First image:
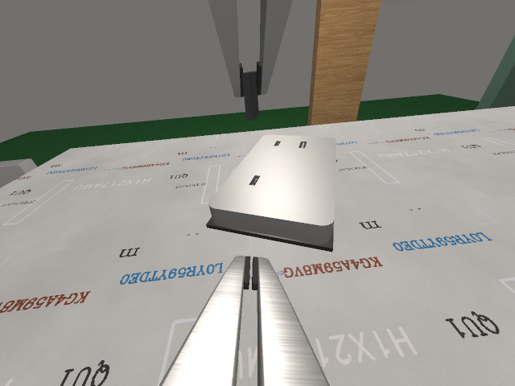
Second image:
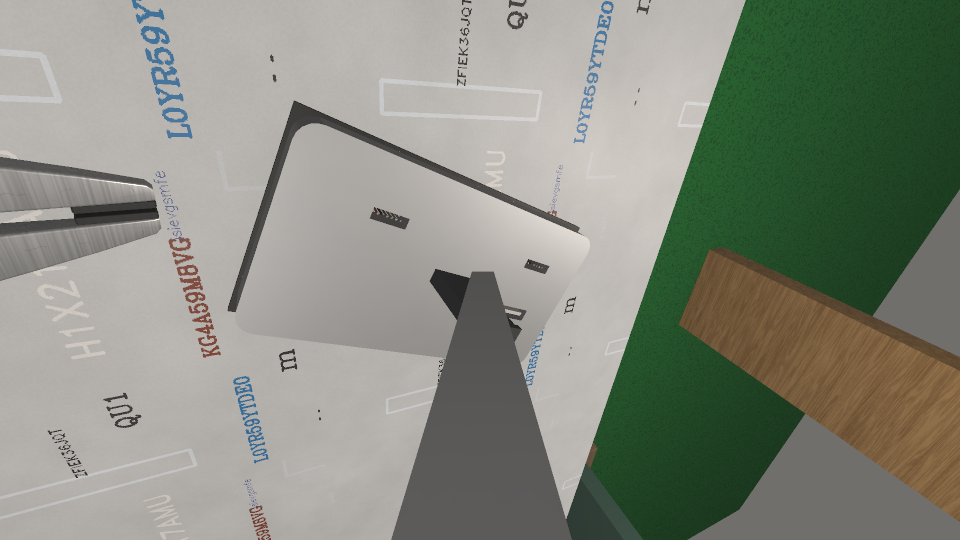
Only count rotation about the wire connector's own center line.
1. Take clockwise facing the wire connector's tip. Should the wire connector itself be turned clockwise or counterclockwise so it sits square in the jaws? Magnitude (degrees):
29 degrees clockwise
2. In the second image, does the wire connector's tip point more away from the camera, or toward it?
away
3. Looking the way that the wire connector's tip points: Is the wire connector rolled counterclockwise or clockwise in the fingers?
clockwise
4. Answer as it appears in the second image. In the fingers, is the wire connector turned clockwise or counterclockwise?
clockwise
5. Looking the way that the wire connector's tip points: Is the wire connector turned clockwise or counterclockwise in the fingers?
clockwise
